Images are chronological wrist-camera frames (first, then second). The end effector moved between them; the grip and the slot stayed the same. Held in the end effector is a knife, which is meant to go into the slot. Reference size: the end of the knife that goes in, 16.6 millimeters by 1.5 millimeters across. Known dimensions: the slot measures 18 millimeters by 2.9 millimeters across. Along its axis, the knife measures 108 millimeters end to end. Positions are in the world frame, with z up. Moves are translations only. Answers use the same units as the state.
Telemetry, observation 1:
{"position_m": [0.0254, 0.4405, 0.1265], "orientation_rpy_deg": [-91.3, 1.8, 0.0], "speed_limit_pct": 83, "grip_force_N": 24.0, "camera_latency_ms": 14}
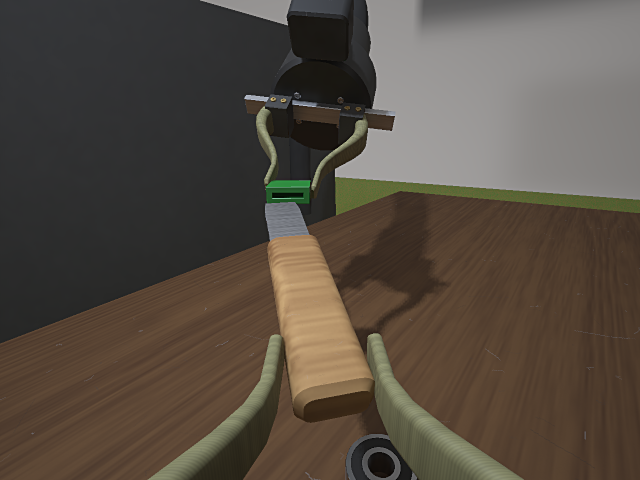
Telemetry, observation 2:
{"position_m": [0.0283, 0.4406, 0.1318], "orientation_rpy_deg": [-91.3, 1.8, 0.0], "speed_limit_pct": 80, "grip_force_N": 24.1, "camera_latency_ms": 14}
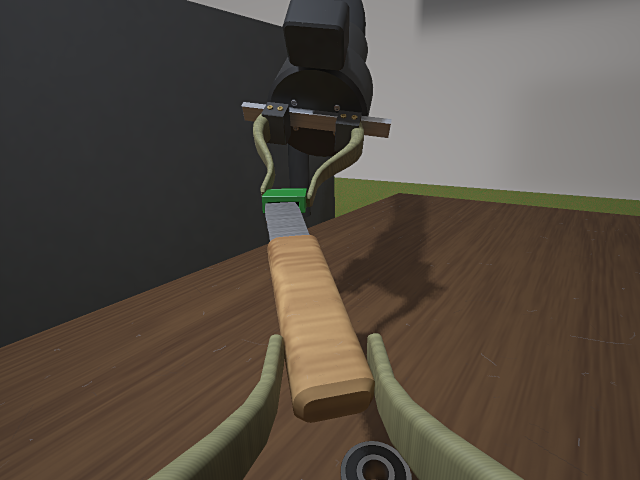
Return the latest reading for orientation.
[-91.3, 1.8, 0.0]
